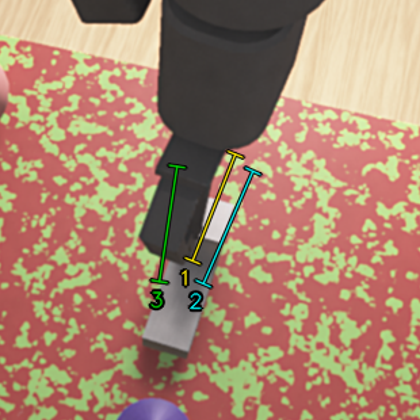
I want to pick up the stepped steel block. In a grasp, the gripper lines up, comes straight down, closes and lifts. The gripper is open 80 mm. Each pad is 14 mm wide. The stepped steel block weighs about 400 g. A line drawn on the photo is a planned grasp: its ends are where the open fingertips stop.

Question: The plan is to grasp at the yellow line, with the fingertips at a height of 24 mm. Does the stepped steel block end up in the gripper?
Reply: Yes
